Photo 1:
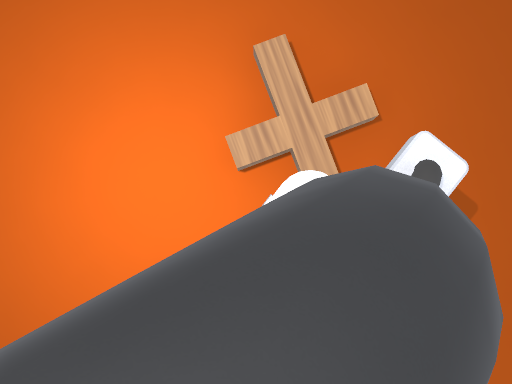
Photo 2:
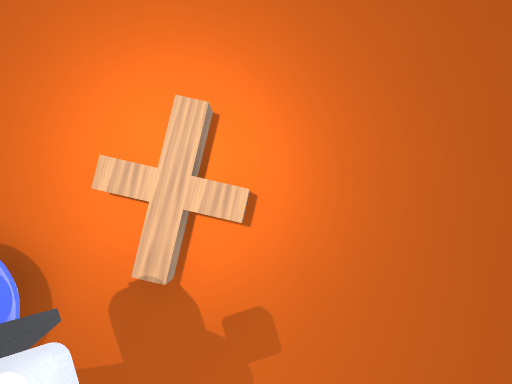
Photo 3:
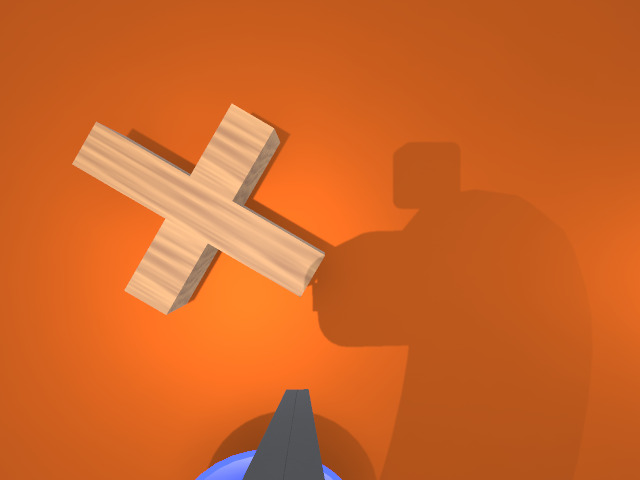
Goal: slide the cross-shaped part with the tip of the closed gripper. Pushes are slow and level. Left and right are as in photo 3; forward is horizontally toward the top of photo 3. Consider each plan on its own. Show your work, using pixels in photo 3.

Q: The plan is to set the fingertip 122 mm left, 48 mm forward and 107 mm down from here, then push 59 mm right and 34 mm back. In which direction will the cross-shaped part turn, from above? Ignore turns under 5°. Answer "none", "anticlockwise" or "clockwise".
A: Center of mass: (207, 211)
Path: (124, 255) to (213, 306)
Looking along the push, its line passes 54 mm right of the center of mass.
Pushing on the right turns it counterclockwise.
Answer: anticlockwise

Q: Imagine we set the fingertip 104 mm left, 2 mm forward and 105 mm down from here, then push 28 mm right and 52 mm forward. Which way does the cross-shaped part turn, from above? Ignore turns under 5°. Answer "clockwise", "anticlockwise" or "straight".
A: Center of mass: (207, 211)
Path: (150, 324) to (192, 246)
The line of the push goes through the center of mass.
That leaves almost no lever to turn it.
Answer: straight
